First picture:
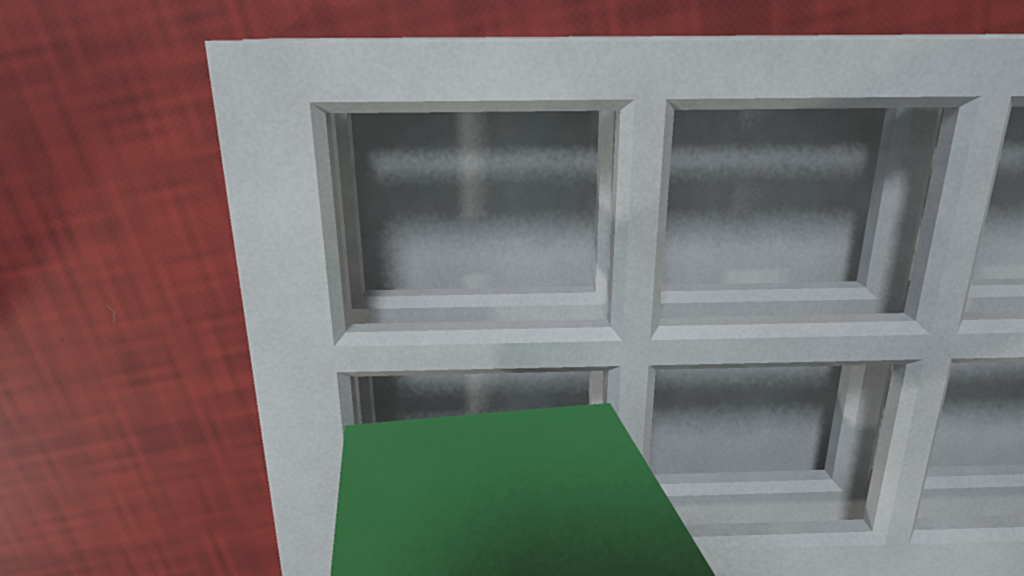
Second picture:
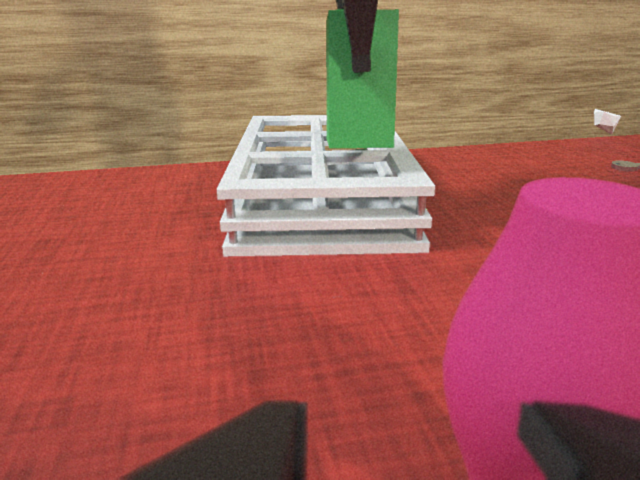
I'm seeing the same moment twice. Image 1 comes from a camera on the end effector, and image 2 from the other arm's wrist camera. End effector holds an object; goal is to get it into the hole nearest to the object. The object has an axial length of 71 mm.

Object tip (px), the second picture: (358, 143)
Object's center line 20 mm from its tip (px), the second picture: (358, 109)
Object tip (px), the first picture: (482, 500)
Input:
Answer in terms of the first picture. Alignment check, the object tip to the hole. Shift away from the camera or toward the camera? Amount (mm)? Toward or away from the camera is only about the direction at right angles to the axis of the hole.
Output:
Away, 1.7 mm
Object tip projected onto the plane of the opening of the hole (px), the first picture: (482, 461)
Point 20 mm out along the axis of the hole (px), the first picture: (481, 534)
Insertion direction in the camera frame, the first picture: [-0.04, -0.34, 0.94]
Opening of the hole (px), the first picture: (482, 468)
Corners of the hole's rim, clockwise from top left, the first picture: (348, 381), (610, 375), (602, 546), (364, 553)
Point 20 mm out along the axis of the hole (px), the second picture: (361, 131)
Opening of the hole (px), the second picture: (360, 163)
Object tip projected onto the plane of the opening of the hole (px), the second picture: (357, 163)
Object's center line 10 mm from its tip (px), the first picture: (490, 536)
